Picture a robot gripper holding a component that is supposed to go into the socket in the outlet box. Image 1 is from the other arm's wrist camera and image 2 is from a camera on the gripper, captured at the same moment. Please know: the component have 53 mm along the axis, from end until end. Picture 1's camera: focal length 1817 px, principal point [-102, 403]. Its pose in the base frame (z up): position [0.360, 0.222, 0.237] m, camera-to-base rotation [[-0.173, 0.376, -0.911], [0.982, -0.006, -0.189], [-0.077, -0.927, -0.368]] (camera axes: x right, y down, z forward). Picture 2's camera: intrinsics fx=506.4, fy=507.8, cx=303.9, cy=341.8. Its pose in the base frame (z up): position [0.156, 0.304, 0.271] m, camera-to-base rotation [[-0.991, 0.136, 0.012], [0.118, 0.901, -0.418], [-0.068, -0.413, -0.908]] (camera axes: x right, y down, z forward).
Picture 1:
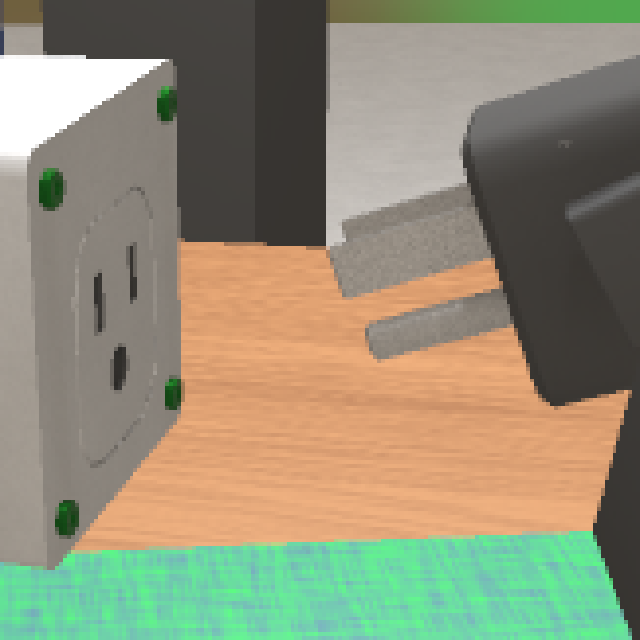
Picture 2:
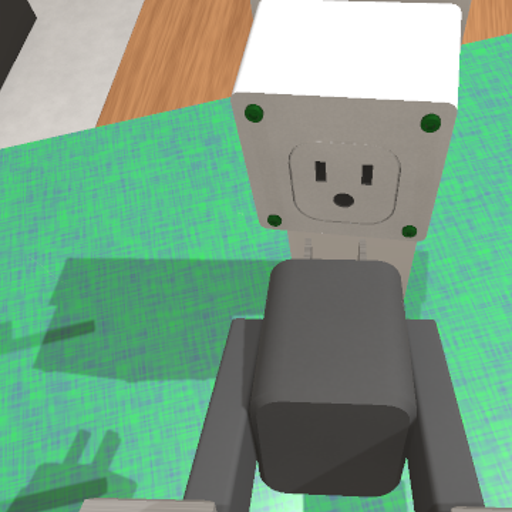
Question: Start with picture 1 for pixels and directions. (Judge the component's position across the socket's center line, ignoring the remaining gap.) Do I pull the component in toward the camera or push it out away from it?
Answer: Push it out away from the camera, 1 mm.

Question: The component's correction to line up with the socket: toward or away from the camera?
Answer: Away

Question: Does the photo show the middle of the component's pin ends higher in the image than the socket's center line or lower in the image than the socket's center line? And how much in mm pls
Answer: 6 mm higher

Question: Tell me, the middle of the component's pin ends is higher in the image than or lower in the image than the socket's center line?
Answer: higher

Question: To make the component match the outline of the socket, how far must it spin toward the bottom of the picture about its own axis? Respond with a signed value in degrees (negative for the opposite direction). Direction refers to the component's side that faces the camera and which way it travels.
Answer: 1

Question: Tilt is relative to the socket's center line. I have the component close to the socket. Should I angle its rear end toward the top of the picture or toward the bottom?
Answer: Bottom

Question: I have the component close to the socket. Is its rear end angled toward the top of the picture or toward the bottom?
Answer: Top
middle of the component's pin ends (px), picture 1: [355, 298]
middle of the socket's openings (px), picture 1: [117, 325]
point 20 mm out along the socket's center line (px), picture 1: [272, 337]
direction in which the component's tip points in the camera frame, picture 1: [-0.87, 0.25, 0.43]
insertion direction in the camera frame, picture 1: [-0.90, -0.09, 0.43]
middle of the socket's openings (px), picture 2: [343, 186]
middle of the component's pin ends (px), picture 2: [334, 265]
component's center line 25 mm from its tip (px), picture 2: [333, 338]
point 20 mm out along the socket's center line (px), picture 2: [334, 245]
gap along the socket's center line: 30 mm
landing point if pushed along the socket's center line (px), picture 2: [348, 173]
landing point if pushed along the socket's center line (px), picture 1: [119, 282]
